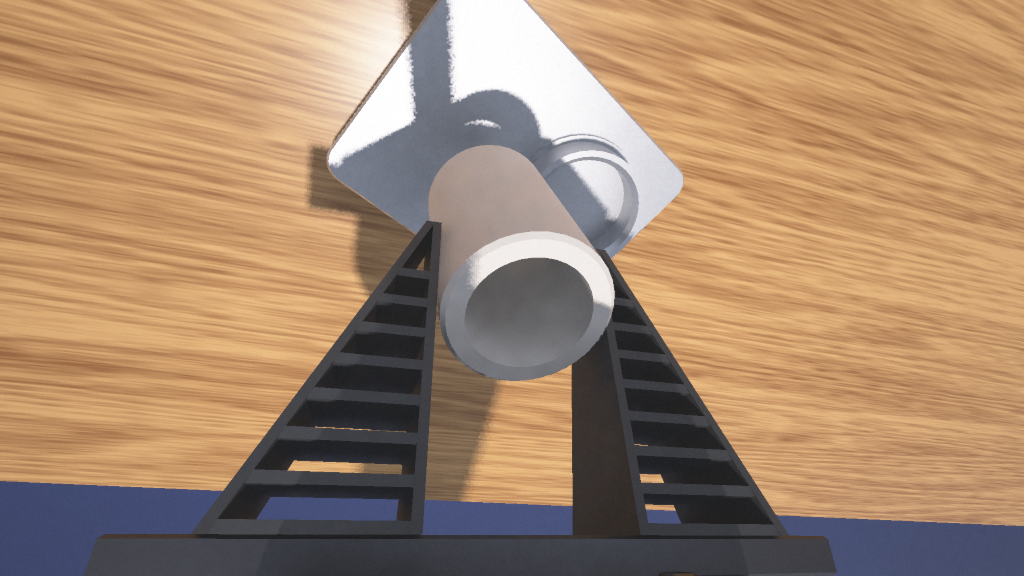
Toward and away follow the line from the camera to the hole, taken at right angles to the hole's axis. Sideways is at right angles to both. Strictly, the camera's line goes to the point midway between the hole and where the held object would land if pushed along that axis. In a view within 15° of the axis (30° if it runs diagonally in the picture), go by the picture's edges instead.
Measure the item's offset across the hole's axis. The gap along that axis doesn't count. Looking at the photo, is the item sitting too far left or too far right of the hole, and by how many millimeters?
Too far left, 24.1 mm
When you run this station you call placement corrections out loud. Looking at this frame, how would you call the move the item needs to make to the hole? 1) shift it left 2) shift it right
2
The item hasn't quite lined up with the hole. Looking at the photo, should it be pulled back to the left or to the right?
It should be pulled back to the right.
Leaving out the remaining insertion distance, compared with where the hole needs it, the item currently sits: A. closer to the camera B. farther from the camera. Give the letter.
A
